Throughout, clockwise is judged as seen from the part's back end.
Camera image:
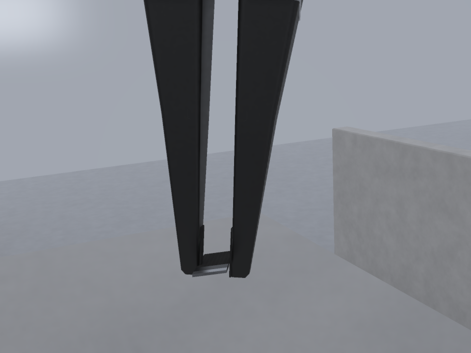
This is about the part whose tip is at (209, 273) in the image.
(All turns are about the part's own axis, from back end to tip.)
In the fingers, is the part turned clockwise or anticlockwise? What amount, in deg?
clockwise, 10.3 degrees
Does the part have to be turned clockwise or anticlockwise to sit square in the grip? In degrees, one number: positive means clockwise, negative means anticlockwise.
-10.3
